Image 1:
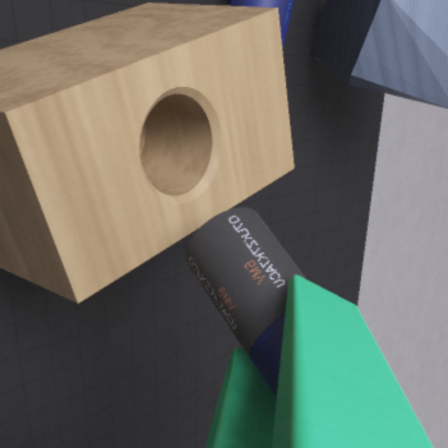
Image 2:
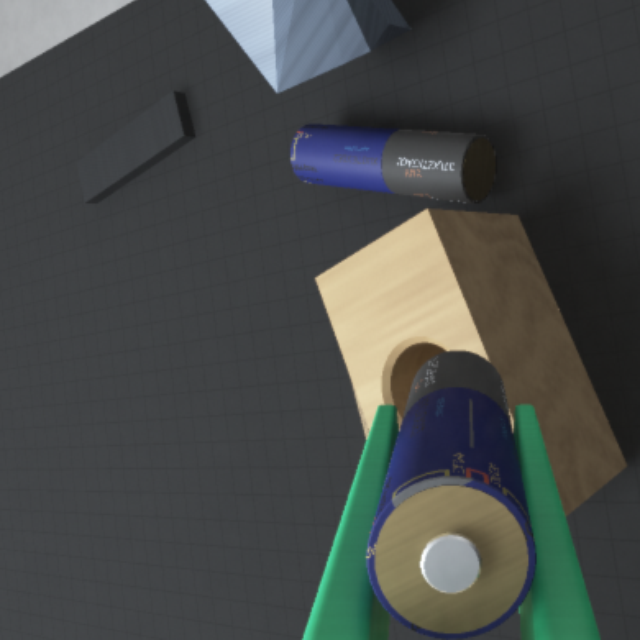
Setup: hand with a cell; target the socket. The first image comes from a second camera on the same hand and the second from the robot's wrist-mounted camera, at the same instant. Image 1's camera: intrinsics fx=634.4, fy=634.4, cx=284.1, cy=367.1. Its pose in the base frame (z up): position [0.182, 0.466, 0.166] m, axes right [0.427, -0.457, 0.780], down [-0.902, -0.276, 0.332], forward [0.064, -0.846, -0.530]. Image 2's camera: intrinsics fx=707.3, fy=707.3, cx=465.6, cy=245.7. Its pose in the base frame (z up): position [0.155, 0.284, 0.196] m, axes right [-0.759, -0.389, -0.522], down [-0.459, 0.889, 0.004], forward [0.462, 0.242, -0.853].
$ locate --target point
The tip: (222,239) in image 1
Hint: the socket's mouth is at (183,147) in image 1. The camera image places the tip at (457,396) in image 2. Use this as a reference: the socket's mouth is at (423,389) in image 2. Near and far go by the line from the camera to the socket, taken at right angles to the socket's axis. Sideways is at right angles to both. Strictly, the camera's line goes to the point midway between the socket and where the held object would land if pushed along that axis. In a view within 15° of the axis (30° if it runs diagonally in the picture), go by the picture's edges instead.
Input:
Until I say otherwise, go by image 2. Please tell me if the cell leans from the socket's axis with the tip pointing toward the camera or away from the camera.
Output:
Away
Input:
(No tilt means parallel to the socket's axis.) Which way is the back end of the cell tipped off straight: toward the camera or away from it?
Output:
The back end is tipped toward the camera.
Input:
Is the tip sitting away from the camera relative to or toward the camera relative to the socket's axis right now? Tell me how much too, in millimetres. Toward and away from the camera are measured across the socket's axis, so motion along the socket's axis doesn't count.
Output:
Toward, 18.8 mm
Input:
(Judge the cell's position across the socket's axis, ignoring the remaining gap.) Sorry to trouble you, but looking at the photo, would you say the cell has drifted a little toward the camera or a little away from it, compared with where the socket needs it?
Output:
toward
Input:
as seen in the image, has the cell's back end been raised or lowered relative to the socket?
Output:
it's been lowered.
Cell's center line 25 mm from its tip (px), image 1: (277,317)
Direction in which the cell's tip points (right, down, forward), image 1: [-0.53, -0.78, 0.34]
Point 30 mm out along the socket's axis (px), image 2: (343,414)
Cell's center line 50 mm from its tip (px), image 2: (454,491)
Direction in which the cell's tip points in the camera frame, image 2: [0.00, -0.08, 1.00]
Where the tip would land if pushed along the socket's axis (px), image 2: (488,385)
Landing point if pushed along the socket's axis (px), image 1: (182,227)
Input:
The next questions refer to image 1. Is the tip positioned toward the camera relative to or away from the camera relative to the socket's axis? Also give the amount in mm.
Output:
Away, 5.4 mm
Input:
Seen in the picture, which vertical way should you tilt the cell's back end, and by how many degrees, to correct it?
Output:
Up, 32°
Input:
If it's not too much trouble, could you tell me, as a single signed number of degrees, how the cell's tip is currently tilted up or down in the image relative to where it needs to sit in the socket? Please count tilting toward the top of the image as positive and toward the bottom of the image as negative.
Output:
+32°
